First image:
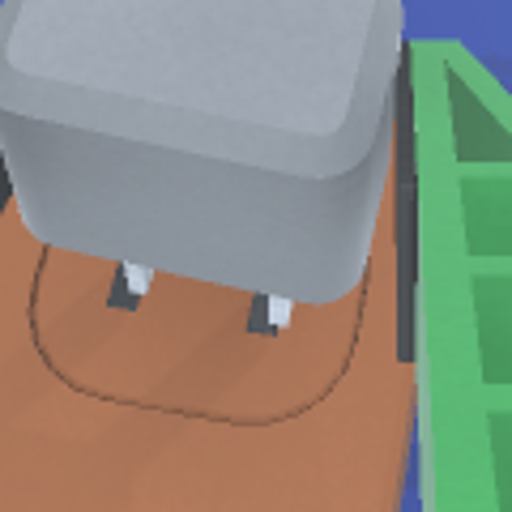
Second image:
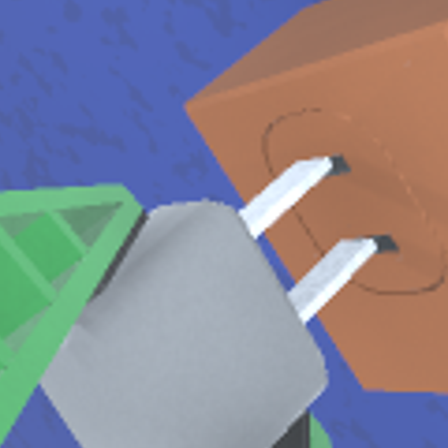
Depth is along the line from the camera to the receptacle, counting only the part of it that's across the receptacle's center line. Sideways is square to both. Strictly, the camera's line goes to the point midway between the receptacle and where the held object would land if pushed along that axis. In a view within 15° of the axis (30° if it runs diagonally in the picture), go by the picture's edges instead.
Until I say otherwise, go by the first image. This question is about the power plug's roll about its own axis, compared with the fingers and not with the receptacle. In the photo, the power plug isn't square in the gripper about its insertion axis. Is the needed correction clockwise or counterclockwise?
Counterclockwise
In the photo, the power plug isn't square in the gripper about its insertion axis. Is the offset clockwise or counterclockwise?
Clockwise
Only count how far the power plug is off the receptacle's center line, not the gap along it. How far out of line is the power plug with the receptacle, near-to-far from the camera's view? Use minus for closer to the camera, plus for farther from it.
-0.7 mm
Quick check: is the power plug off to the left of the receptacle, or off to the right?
It's off to the right.
